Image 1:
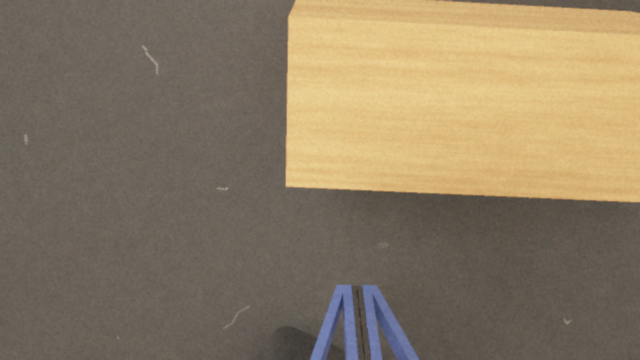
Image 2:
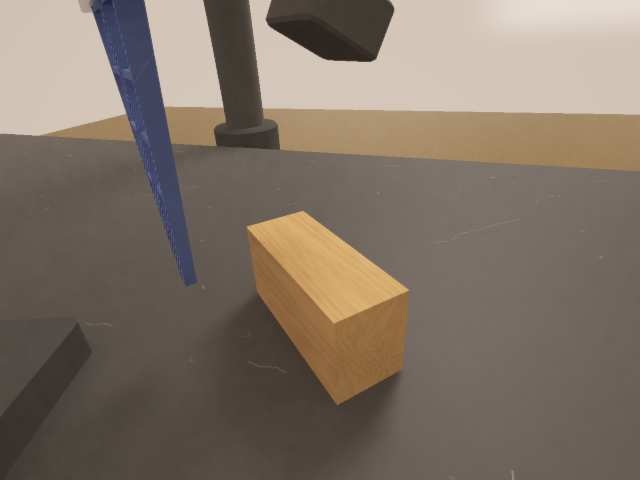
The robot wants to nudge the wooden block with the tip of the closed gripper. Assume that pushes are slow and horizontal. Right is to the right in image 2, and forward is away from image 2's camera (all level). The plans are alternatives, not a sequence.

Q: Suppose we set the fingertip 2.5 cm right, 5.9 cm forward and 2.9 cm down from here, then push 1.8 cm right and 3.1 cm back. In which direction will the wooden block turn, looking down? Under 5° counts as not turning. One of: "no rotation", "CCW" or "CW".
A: no rotation

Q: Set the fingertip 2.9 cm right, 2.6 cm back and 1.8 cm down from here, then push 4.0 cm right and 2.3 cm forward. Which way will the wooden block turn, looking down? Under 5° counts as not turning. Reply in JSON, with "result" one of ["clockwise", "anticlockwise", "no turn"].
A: {"result": "anticlockwise"}

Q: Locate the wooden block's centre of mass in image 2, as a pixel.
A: (317, 291)

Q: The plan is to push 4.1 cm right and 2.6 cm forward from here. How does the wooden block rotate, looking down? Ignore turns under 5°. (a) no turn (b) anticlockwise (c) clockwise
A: c

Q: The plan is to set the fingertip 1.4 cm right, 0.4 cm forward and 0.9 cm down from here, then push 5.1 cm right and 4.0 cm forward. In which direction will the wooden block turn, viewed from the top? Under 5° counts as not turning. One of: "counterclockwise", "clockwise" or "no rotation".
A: clockwise

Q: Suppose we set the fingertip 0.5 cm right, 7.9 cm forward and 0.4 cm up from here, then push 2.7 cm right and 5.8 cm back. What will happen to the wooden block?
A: It slides, and turns counterclockwise by about 10° (seen from above).

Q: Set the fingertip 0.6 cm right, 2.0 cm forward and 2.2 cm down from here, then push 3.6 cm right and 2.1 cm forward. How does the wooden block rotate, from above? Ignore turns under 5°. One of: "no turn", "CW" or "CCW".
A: CW

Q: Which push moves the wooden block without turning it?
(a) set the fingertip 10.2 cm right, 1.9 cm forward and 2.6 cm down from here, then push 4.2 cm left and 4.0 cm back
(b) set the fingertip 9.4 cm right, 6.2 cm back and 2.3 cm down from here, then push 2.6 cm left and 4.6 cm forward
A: (b)
